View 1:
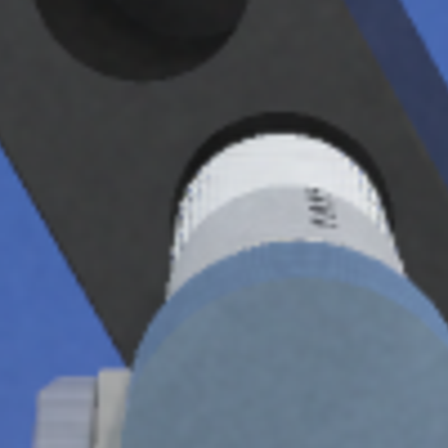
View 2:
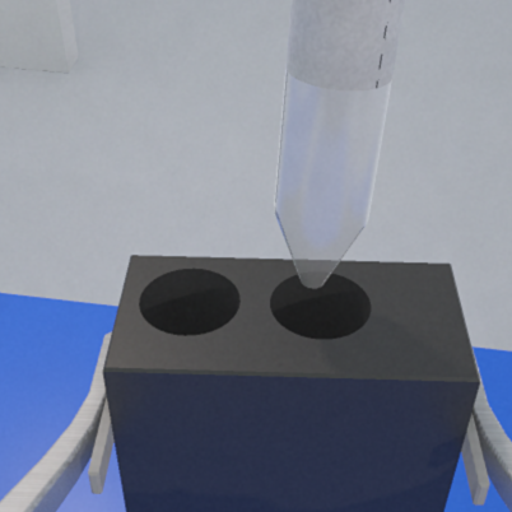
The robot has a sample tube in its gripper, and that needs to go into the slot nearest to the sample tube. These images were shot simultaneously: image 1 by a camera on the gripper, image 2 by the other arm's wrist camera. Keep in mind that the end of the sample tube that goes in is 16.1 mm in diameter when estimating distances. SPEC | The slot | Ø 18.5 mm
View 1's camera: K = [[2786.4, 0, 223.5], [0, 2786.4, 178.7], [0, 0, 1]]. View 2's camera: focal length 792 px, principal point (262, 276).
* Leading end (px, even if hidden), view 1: (277, 207)
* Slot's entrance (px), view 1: (281, 222)
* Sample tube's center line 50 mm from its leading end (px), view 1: (290, 338)
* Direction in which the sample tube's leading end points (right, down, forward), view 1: [0.00, -0.16, 0.99]
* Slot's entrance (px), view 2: (320, 304)
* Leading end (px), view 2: (312, 281)
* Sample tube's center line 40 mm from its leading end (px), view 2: (339, 66)
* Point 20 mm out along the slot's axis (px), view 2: (327, 214)
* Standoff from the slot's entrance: 4.4 mm
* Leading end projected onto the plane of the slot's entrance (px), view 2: (311, 300)
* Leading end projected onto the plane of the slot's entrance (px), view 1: (282, 198)
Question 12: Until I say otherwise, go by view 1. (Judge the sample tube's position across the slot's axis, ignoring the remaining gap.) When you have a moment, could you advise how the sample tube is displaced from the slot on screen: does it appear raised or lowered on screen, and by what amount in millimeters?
Raised, 2.0 mm
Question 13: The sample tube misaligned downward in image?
No
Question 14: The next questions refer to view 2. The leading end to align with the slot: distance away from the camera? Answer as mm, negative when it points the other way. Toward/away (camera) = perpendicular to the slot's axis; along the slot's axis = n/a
-0.9
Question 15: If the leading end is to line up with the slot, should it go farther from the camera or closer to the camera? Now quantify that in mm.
Closer, 0.9 mm
